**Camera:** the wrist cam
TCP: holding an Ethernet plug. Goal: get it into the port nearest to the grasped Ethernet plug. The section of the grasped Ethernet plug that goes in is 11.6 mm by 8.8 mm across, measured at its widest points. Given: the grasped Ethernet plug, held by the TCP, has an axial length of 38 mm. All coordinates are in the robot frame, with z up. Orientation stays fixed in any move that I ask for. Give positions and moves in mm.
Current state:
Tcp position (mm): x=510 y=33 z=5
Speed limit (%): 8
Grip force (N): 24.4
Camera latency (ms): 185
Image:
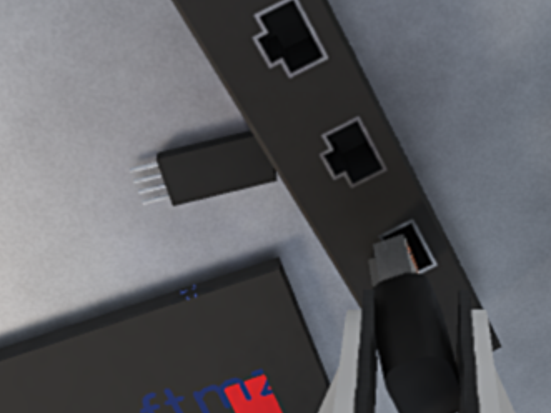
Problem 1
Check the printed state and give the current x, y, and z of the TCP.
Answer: x=510 y=33 z=5
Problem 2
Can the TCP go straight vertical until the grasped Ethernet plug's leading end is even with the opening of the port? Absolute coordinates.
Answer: x=510 y=33 z=4
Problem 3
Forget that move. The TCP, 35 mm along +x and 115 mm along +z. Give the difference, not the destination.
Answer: x=35 y=0 z=115
